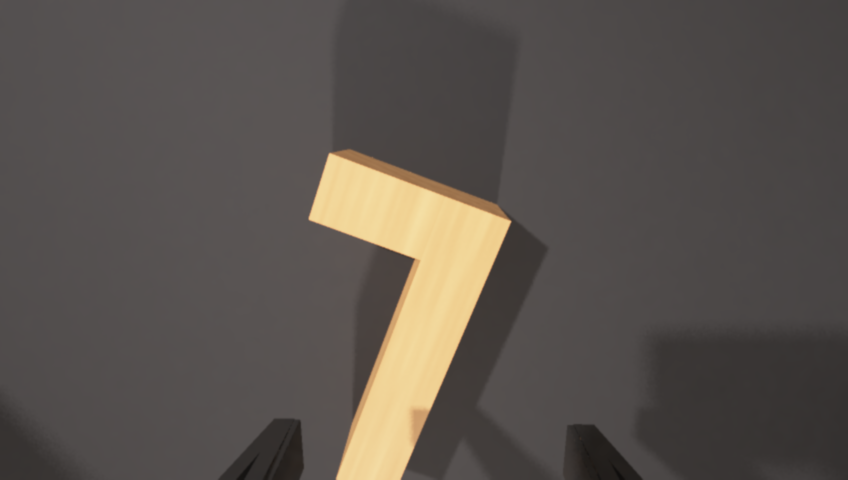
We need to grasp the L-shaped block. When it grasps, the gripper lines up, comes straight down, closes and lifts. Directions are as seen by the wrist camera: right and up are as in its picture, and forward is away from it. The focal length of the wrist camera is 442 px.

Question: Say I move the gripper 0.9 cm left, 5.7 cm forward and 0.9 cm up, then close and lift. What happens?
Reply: It's held firmly, and lifts cleanly.
